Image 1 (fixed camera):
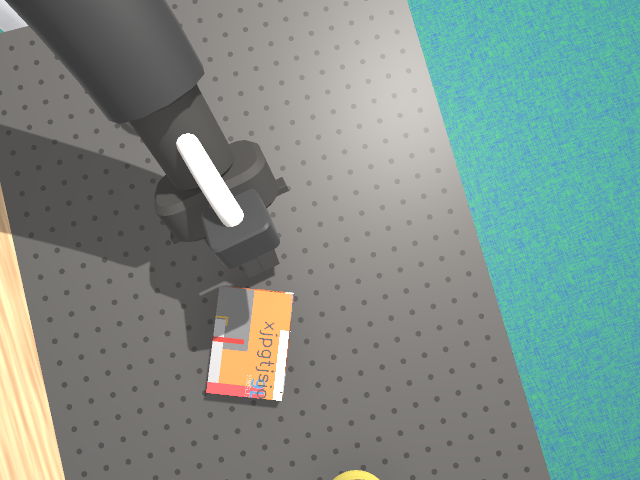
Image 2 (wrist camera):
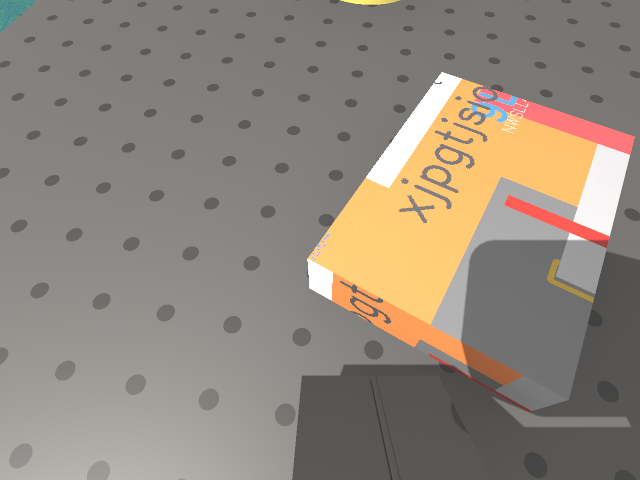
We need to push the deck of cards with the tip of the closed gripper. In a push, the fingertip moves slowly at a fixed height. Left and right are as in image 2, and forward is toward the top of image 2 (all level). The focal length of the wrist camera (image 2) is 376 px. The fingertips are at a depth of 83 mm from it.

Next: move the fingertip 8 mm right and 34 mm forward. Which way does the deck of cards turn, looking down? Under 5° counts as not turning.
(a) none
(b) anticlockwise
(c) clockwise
c

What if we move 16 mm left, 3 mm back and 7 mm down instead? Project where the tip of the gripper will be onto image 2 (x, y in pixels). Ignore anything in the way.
(295, 435)

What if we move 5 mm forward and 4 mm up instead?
(368, 389)
